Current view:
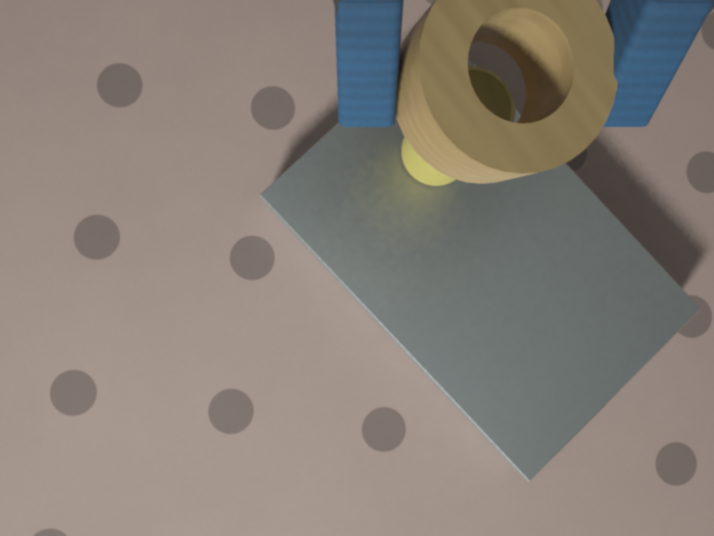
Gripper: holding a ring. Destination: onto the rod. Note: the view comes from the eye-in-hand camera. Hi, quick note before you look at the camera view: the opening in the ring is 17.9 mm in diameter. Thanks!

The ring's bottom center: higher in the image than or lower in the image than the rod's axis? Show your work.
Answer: Bottom at (480, 91), rod at (473, 108)
Gap along the axis ≈ 5.9 mm
Pushed straight on, it lands at (472, 101)
Its miss has a component of 6.8 px up in the image
Scale that way ≈ 5.15 px/mm
Offset = 6.8 / 5.15 = 1.3 mm
=> higher
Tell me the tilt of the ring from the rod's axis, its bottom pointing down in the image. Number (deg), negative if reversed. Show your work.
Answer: Bottom at (480, 91)
10 mm back along its center line: (503, 77)
If it were straight, that would be at (496, 72)
The difference has a component of 4.4 px down in the image
At about 5.91 px/mm, that's 4.4 / 5.91 = 0.7 mm
Its upper end leans asin(0.7 / 10) = 4° that way, so its bottom points up in the image
=> -4
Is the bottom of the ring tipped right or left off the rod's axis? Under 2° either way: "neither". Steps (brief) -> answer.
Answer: Bottom at (480, 91)
10 mm back along its center line: (503, 77)
If it were straight, that would be at (496, 72)
The difference has a component of 7.3 px right
At about 5.87 px/mm, that's 7.3 / 5.87 = 1.2 mm
Its upper end leans asin(1.2 / 10) = 7° that way, so its bottom points left
=> left
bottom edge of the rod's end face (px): (473, 146)
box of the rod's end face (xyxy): [434, 69, 511, 146]
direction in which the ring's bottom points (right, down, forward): [-0.19, -0.04, 0.98]
